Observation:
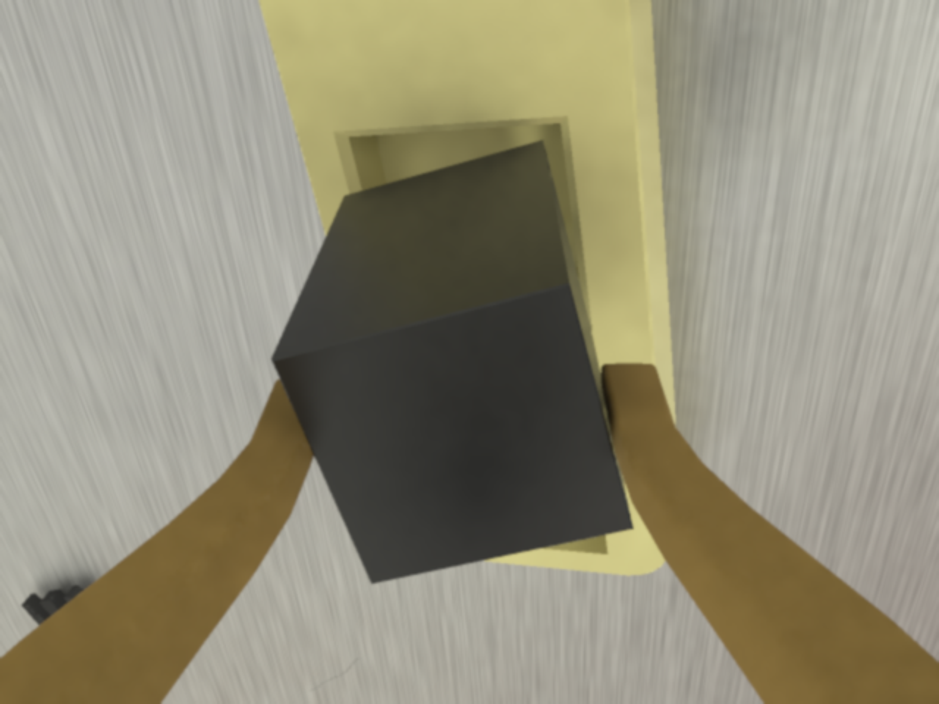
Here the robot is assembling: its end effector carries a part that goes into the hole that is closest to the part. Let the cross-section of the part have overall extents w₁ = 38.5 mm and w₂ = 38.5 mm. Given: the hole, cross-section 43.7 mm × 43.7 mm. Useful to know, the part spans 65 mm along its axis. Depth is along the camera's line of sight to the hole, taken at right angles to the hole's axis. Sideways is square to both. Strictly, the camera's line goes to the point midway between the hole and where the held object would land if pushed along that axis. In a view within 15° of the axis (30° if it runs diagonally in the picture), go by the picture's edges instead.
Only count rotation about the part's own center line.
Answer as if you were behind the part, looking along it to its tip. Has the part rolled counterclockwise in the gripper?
Yes
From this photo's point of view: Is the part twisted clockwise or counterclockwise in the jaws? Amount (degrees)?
13° counterclockwise
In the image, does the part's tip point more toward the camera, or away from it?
Away
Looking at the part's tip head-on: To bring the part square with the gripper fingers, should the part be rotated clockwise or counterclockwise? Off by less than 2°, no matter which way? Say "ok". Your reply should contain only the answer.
Counterclockwise
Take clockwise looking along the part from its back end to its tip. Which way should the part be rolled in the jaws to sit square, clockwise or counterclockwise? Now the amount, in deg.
13° clockwise
